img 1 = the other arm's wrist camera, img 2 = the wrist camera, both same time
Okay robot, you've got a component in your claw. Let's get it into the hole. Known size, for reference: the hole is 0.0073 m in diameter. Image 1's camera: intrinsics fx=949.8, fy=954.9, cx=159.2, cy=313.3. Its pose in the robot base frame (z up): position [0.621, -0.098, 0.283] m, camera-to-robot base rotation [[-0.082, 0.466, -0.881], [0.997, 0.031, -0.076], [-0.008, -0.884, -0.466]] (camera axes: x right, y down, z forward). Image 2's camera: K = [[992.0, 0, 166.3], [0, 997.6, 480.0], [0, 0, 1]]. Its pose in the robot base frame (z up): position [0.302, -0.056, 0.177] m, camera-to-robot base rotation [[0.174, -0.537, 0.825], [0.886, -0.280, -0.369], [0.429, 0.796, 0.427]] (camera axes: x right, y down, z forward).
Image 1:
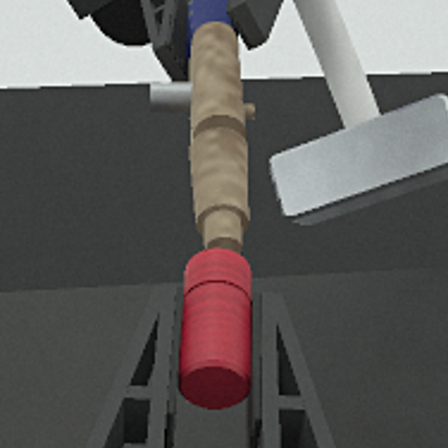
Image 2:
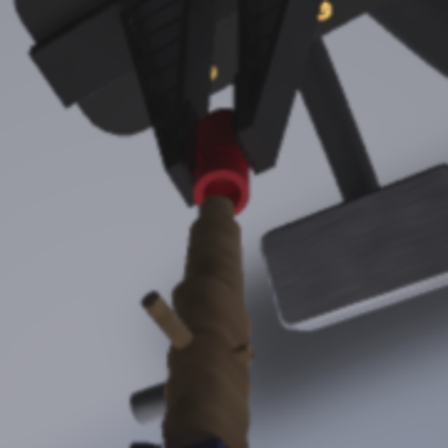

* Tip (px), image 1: x=223, y=249
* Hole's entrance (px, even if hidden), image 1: x=217, y=273
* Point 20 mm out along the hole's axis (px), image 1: x=220, y=196
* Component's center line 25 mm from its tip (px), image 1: x=218, y=151
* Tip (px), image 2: x=216, y=209
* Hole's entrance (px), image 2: x=222, y=195
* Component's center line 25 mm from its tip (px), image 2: x=211, y=310
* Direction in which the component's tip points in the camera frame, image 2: [0.06, -0.82, 0.58]
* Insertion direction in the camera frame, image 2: [0.05, -0.74, 0.67]
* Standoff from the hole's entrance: 10.1 mm
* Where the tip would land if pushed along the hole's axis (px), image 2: x=217, y=178
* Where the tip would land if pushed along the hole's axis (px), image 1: x=222, y=290
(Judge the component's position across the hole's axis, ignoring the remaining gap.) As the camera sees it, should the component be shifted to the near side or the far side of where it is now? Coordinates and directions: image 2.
the far side
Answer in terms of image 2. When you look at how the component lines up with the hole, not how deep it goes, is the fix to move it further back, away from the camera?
Yes
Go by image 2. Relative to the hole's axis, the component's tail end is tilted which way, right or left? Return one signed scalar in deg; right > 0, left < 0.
-0.2
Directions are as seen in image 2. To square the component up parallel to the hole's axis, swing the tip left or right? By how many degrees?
Left, 0.2°
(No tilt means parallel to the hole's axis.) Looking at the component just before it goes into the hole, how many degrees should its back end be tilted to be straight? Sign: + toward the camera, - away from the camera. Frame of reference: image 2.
+6.9°
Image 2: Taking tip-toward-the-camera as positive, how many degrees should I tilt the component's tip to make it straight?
-6.9 degrees
